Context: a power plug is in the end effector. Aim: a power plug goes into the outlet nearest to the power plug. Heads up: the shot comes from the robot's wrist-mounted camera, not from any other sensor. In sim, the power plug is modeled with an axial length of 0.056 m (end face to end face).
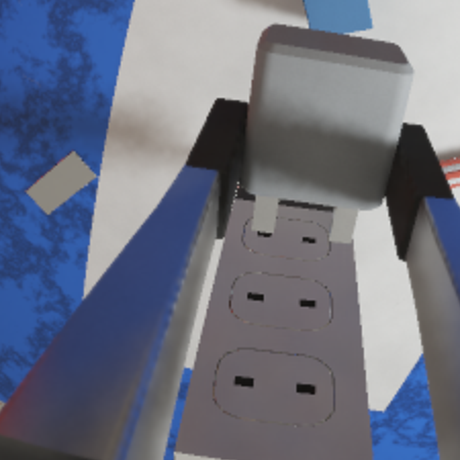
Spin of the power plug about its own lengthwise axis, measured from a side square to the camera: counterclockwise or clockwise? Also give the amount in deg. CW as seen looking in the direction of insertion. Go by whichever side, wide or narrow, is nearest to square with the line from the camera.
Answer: Counterclockwise, 4.5°

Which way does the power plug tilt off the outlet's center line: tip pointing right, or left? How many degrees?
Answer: Left, 0.7°

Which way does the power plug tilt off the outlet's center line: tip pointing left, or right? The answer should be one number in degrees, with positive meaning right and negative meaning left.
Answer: -0.7
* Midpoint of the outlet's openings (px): (274, 385)
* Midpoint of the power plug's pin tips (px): (301, 234)
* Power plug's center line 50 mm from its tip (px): (332, 67)
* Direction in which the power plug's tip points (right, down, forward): [-0.16, 0.91, 0.38]
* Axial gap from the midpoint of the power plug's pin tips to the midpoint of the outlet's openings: 66.6 mm
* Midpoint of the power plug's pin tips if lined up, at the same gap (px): (300, 234)
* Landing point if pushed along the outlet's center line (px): (275, 385)
